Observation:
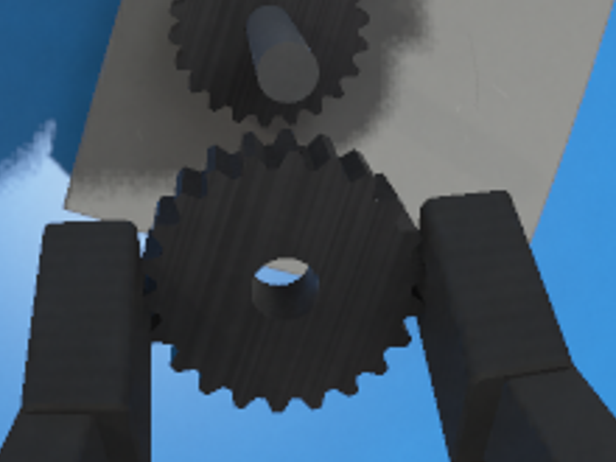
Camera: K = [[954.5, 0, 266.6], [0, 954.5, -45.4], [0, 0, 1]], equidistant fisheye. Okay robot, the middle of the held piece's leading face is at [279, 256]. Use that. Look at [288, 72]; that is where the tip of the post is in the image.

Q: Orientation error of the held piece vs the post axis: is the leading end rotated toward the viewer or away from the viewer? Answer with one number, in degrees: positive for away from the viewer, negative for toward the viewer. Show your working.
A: Leading end at [279, 256]
10 mm back along its center line: [284, 287]
If it were straight, that would be at [284, 287]
The difference has a component of 0.2 px toward the viewer
At about 7.86 px/mm, that's 0.2 / 7.86 = 0.0 mm
Its rear end leans asin(0.0 / 10) = 0° that way
Answer: 0

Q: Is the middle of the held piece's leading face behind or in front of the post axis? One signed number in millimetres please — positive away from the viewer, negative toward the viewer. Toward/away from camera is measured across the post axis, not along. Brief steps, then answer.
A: Leading end at [279, 256], post at [288, 72]
Gap along the axis ≈ 3.2 mm
Pushed straight on, it lands at [277, 247]
Its miss has a component of 166.5 px away from the viewer
Scale that way ≈ 7.63 px/mm
Offset = 166.5 / 7.63 = 21.8 mm
Answer: 21.8

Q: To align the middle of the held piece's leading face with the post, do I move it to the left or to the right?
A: Right
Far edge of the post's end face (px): [295, 101]
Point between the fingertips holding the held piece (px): [280, 263]
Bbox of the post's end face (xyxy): [257, 42, 318, 102]
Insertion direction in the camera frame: [-0.05, -0.06, 1.00]
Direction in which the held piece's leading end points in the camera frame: [-0.05, -0.06, 1.00]
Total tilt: 0 degrees
